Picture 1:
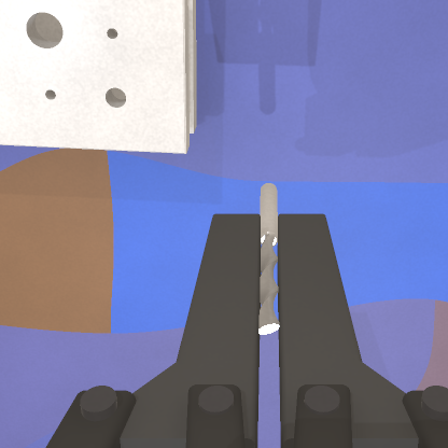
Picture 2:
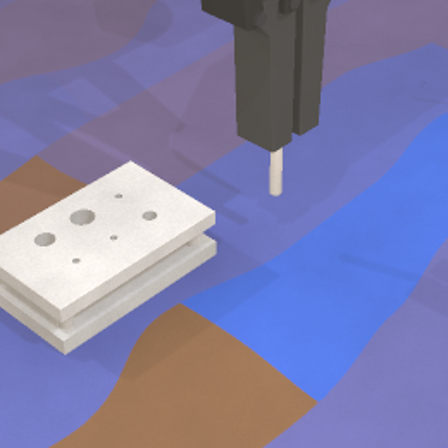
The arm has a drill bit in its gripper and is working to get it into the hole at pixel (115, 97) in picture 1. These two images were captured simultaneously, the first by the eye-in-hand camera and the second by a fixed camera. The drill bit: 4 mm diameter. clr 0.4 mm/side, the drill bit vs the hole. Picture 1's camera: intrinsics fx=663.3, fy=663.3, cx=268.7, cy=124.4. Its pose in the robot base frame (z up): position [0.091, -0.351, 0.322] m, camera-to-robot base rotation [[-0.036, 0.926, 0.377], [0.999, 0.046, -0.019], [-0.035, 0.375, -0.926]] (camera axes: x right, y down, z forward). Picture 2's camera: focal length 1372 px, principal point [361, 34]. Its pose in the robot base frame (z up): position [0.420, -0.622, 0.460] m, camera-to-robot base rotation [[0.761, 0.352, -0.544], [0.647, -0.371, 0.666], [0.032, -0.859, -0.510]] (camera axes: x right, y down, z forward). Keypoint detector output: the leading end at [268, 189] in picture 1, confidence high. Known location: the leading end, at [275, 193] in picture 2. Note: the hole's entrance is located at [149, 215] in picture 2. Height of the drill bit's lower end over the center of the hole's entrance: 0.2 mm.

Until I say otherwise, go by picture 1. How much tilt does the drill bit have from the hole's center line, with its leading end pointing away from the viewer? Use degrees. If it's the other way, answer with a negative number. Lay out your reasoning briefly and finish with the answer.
If it were straight, the drill bit would be seen about 28° from end-on
It's seen about 27° from end-on
Its rear end leans 28 - 27 = 1° toward the viewer, so its leading end points away from the viewer
=> 1
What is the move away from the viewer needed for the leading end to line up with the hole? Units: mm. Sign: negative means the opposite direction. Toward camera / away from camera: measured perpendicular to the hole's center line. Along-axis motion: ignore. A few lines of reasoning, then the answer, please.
Picture 1: leading end at [268, 189], hole at [115, 97]
Picture 2: leading end at [275, 193], hole at [149, 215]
Let g be the gap along the axis, d the offset away from picture 1's camera, and s the offset to the right in picture 1
s ≈ 41.4 mm
In picture 1 it looks -3.3 mm out along the axis: 0.42 g + 0.86 d - 0.28 s = -3.3
In picture 2 it looks 4.2 mm out along the axis: 0.79 g - 0.57 d + 0.23 s = 4.2
Solving: g = 0.2 mm, d = 9.6 mm
=> -9.6
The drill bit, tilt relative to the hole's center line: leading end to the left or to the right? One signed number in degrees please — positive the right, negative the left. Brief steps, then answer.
Leading end at [268, 189]
50 mm back along its center line: [268, 322]
If it were straight, that would be at [258, 323]
The difference has a component of 9.0 px to the right
At about 5.67 px/mm, that's 9.0 / 5.67 = 1.6 mm
Its rear end leans asin(1.6 / 50) = 2° that way, so its leading end points to the left
=> -2
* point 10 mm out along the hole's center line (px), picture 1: [104, 113]
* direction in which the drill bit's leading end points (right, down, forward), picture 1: [0.00, -0.37, 0.93]
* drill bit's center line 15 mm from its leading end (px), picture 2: [276, 155]
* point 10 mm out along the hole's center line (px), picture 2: [148, 191]
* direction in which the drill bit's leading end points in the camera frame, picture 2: [-0.05, 0.87, 0.48]
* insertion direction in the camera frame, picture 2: [-0.03, 0.86, 0.51]
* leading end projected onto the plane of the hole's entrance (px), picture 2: [275, 193]
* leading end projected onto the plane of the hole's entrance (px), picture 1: [268, 189]
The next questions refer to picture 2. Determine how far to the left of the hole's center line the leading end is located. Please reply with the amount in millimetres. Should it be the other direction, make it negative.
-41.6
